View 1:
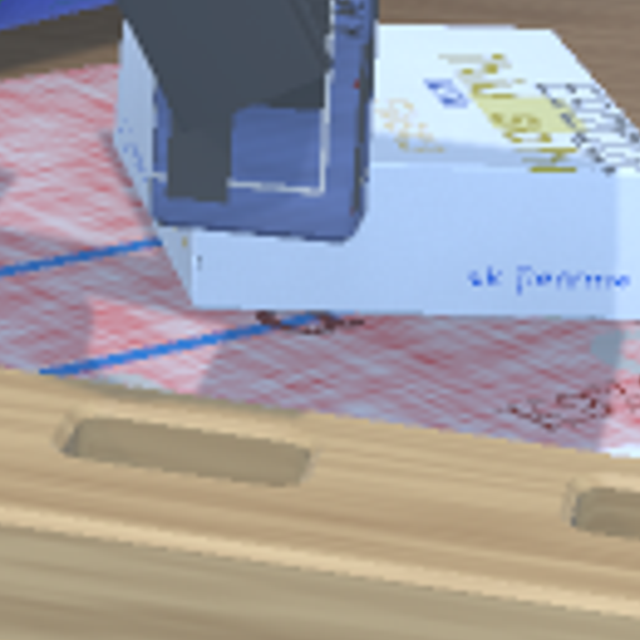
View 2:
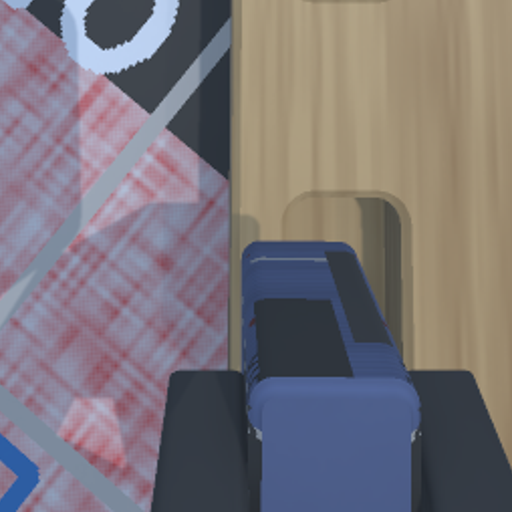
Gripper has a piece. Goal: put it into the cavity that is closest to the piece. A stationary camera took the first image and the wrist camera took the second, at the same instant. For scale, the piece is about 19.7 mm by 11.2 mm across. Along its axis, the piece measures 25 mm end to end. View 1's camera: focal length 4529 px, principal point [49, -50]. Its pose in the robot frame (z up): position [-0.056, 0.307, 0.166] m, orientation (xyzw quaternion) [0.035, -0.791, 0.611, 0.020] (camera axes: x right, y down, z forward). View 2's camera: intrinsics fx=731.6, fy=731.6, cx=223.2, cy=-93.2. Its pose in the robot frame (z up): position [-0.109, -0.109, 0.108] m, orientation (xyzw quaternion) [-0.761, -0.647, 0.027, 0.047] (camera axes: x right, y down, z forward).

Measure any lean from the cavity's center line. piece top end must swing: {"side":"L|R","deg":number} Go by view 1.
{"side":"R","deg":2}

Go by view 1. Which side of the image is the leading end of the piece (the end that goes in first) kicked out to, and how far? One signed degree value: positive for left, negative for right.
-2°

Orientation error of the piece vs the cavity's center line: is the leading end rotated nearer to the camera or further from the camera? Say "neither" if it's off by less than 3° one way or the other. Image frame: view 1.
neither

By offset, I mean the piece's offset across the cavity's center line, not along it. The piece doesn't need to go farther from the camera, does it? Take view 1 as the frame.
No, it doesn't.

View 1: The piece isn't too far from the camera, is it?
Yes, it is.
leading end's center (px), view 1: [257, 221]
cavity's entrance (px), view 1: [187, 443]
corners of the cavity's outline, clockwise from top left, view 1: [84, 401], [316, 434], [294, 485], [55, 451]
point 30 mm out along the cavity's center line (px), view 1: [214, 141]
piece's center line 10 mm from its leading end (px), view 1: [263, 120]
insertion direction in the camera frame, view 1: [-0.08, 0.96, 0.25]
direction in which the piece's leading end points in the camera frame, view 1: [-0.04, 0.97, 0.22]
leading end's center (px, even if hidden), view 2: [298, 342]
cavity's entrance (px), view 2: [347, 295]
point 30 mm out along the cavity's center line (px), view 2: [414, 447]
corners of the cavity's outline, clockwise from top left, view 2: [289, 199], [402, 200], [405, 393], [289, 393]
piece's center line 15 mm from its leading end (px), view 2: [317, 446]
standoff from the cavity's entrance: 20 mm
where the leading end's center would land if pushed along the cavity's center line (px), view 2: [278, 264]
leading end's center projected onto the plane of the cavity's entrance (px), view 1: [239, 418]

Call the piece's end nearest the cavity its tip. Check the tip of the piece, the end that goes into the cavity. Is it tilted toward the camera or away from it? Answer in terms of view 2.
Toward the camera

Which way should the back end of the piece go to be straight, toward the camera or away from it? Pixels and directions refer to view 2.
Toward the camera, by 2°.
